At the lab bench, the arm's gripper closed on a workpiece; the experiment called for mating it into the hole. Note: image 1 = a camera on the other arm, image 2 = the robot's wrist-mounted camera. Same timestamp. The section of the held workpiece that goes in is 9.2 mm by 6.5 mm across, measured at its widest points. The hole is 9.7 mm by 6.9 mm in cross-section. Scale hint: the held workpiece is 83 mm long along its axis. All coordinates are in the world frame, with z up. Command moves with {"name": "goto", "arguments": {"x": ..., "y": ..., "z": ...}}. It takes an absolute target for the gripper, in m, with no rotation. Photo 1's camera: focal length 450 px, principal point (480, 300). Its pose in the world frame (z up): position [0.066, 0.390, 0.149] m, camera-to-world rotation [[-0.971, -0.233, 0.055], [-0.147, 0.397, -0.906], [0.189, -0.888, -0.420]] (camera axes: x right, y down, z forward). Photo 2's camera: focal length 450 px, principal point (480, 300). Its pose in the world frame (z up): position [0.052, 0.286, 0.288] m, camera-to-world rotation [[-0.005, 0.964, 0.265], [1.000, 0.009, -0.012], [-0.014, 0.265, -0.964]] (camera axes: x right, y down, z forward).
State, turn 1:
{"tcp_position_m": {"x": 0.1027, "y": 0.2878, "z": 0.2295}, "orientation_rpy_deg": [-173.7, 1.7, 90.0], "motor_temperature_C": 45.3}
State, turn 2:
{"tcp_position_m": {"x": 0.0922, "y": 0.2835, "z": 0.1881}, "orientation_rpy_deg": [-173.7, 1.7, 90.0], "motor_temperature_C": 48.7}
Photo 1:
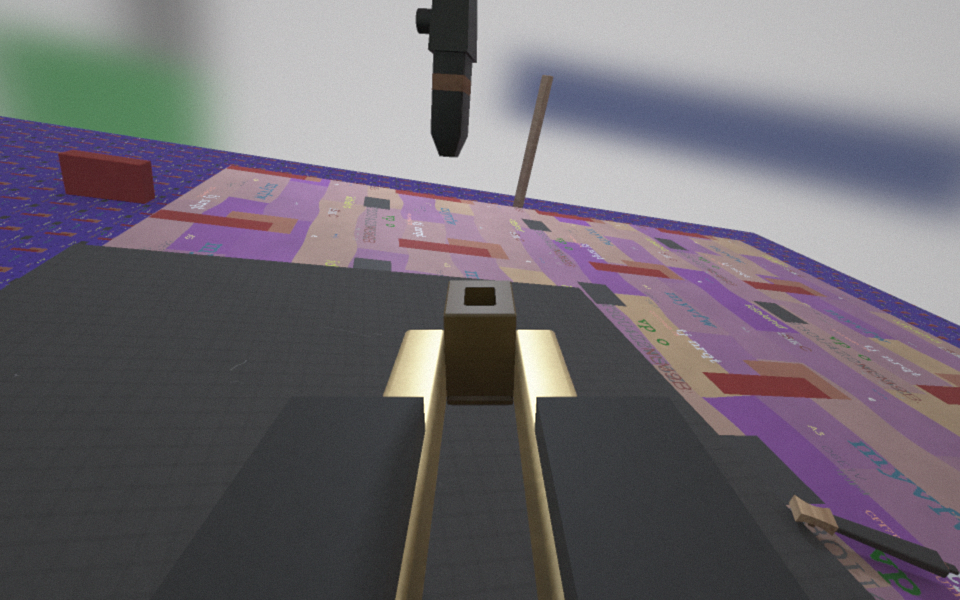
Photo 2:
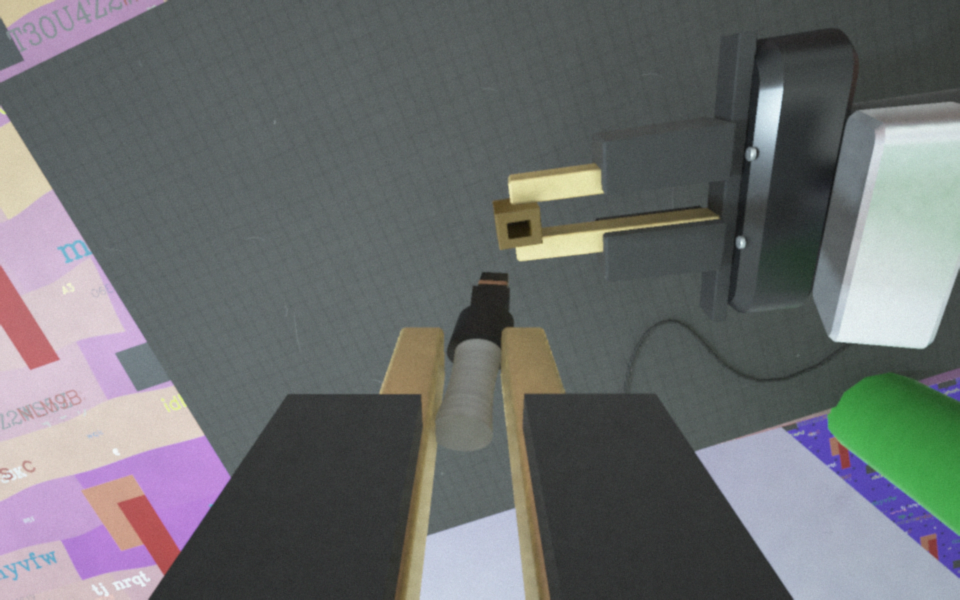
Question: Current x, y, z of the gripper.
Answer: {"x": 0.0922, "y": 0.2835, "z": 0.1881}
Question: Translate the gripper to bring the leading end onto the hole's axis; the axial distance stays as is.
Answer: {"name": "goto", "arguments": {"x": 0.0838, "y": 0.2943, "z": 0.1892}}
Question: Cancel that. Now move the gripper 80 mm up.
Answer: {"name": "goto", "arguments": {"x": 0.0922, "y": 0.2835, "z": 0.2681}}
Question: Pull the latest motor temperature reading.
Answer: 48.7 C
